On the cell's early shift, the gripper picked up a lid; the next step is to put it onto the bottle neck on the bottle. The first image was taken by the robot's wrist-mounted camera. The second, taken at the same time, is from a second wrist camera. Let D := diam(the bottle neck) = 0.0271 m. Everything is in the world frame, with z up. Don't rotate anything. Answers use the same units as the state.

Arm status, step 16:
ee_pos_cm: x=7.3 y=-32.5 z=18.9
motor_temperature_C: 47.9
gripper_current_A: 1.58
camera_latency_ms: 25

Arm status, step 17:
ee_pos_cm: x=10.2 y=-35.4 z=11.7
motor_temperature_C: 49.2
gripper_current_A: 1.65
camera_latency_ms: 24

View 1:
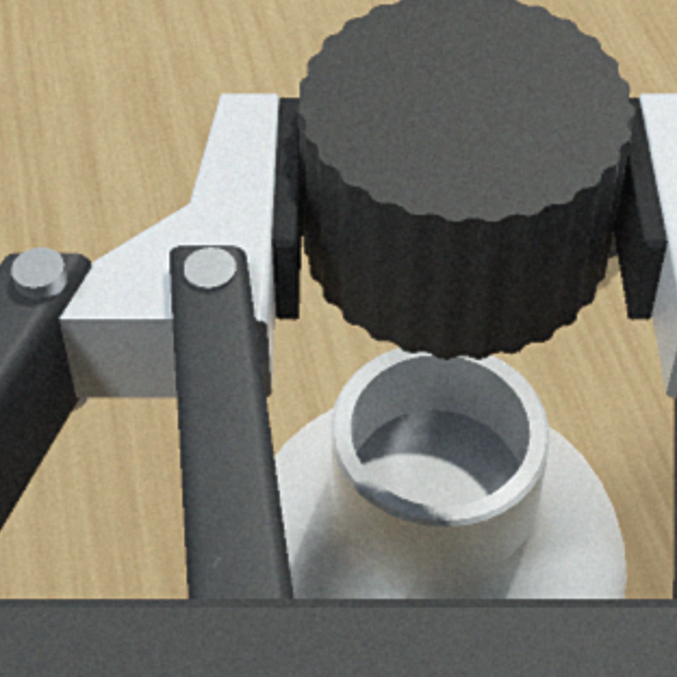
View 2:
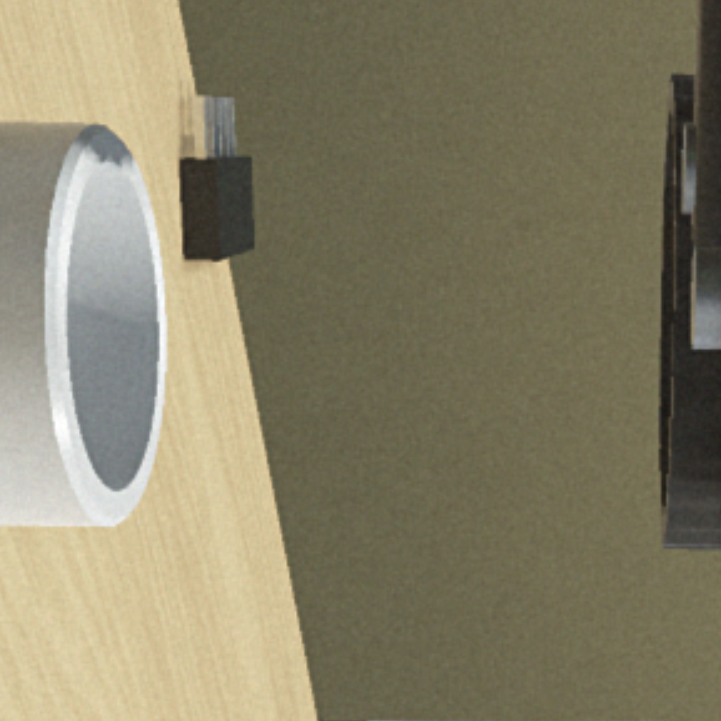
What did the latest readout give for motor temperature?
49.2 C

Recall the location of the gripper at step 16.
x=7.3 y=-32.5 z=18.9

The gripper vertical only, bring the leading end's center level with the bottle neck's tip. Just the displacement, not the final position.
x=0.0 y=0.0 z=-3.7
